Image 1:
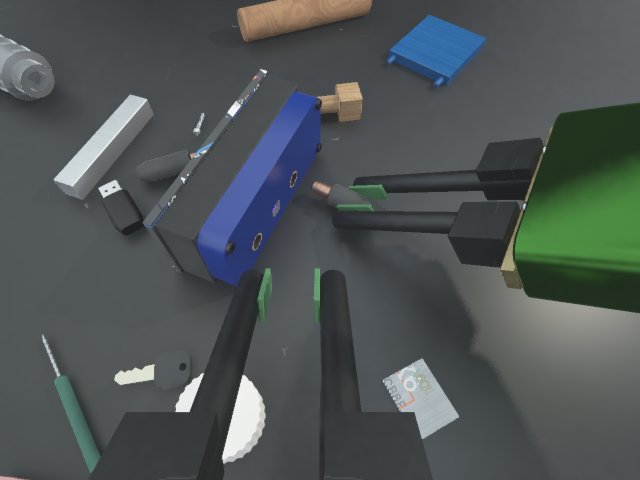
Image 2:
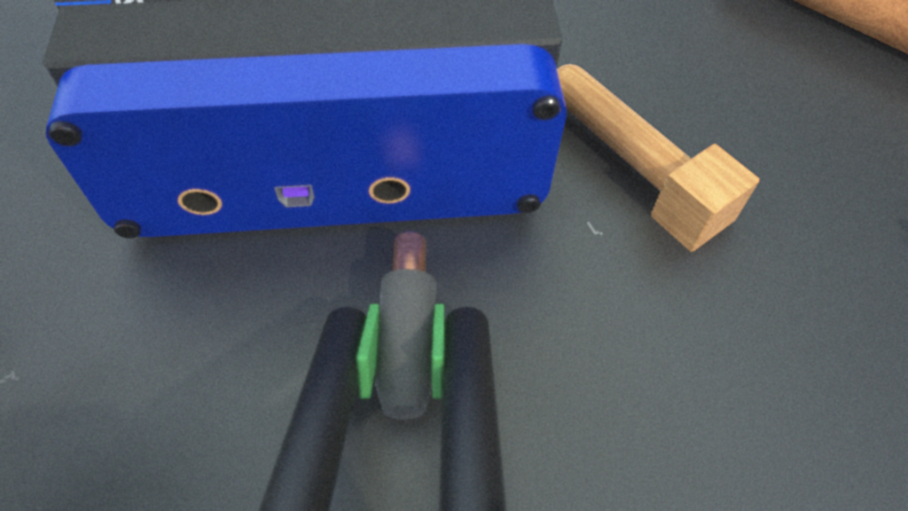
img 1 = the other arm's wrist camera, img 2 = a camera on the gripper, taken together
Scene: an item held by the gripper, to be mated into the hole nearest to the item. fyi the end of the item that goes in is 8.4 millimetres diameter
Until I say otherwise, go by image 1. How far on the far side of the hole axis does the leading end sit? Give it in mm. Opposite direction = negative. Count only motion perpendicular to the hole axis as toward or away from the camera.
7.9

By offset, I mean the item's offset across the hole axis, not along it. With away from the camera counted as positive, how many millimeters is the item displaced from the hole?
7.9 mm

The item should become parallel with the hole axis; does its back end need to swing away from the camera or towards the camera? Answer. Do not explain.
Away

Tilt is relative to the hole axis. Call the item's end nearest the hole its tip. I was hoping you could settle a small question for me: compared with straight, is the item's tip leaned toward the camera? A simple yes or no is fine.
No

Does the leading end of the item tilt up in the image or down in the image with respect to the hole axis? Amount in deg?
Up, 4°

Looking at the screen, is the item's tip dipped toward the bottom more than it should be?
No
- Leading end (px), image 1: [312, 185]
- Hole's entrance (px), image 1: [293, 179]
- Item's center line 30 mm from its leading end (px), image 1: [354, 203]
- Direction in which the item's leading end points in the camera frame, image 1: [-0.88, -0.41, 0.24]
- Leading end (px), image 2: [410, 237]
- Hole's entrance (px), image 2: [389, 190]
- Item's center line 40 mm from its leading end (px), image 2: [404, 378]
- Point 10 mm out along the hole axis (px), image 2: [391, 221]
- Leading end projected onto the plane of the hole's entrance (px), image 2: [408, 203]
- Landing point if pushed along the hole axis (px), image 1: [297, 180]

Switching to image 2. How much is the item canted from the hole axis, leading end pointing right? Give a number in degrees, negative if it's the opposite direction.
5

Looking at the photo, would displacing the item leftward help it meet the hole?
Yes

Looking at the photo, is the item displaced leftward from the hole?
No
